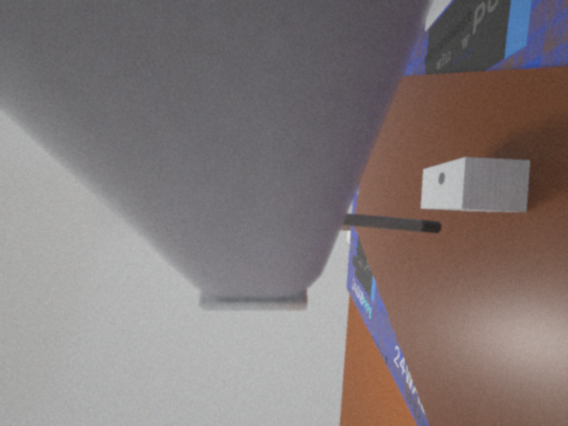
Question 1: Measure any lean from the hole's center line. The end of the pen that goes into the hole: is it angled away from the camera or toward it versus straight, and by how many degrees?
Away from the camera, 4°
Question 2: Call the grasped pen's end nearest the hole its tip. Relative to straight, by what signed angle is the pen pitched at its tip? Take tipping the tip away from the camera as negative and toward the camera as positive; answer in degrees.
-4°
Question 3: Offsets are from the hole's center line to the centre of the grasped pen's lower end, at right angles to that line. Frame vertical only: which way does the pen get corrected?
Toward the top
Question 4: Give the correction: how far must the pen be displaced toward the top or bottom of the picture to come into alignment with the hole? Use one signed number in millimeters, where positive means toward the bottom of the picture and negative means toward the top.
-28.7 mm
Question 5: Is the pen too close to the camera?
Yes.
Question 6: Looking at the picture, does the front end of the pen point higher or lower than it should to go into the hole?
lower
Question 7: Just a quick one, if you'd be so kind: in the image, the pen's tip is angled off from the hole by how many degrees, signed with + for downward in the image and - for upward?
+2°
